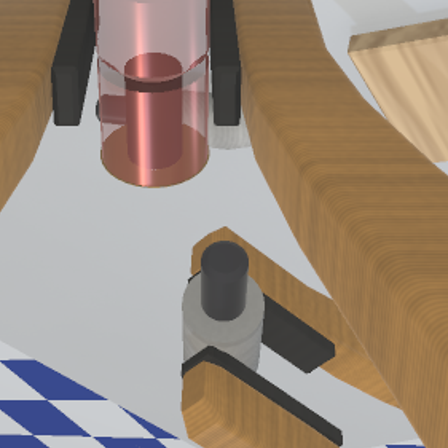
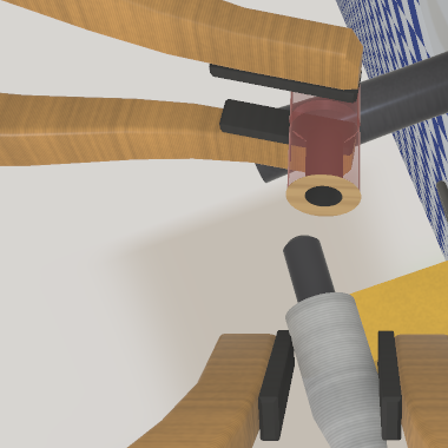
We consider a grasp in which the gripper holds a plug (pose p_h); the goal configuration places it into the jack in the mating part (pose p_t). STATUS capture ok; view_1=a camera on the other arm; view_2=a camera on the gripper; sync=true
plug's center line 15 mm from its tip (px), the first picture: (222, 318)
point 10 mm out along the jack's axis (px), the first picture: (156, 220)
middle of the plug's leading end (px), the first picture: (224, 258)
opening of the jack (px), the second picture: (323, 196)
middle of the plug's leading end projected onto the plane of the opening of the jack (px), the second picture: (302, 166)
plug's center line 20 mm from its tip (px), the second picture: (337, 368)
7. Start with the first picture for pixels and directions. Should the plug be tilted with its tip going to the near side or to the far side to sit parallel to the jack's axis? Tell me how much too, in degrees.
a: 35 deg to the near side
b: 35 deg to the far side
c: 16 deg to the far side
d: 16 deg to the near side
c
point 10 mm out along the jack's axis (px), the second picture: (322, 252)
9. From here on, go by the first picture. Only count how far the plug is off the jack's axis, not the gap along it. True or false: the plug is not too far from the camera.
True
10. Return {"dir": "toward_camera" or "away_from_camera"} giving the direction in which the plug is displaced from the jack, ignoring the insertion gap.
{"dir": "toward_camera"}
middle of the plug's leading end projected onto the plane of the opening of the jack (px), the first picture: (227, 170)
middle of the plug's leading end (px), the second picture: (300, 242)
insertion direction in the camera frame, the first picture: [0.00, -0.84, -0.54]
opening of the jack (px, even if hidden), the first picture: (155, 151)
